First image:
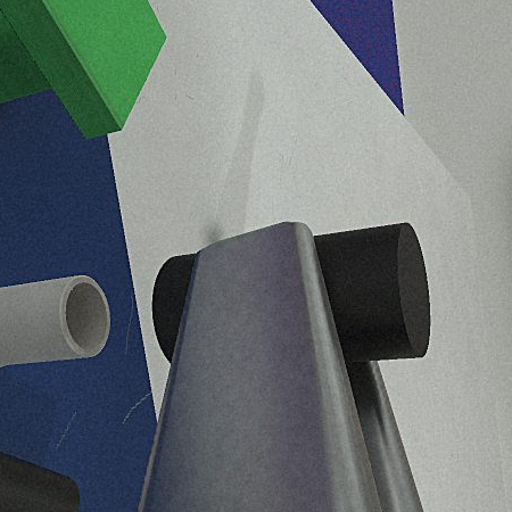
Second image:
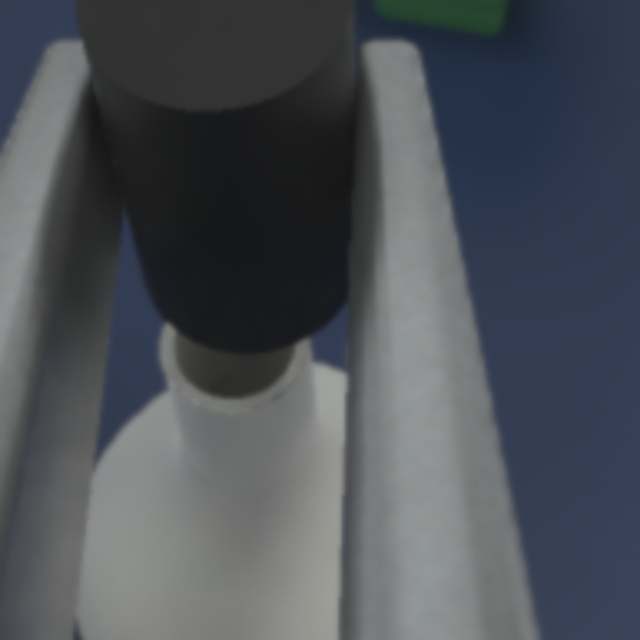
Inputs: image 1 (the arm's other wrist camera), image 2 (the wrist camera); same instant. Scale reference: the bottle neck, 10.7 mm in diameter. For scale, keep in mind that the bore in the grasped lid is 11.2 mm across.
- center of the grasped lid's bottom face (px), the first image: [182, 314]
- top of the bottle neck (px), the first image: [87, 316]
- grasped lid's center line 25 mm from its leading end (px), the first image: [382, 293]
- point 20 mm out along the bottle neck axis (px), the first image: [226, 298]
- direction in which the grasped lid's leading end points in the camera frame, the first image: [-0.89, 0.11, 0.45]
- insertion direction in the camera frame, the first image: [-0.89, 0.12, 0.44]
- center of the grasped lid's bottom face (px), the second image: [252, 255]
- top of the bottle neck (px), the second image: [235, 342]
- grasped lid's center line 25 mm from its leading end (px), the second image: [219, 34]
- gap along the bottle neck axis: 12.9 mm
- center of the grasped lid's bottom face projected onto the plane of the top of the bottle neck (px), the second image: [264, 344]
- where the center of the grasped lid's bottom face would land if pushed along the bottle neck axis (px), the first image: [96, 324]
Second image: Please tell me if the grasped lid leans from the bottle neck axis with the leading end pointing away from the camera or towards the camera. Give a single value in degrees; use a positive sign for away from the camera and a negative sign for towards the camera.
1
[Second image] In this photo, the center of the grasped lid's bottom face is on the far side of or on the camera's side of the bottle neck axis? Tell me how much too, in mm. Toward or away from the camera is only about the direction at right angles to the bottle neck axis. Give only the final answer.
camera's side, 0.5 mm
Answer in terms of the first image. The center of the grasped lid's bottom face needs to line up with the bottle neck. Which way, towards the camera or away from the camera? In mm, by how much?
towards, 1.8 mm
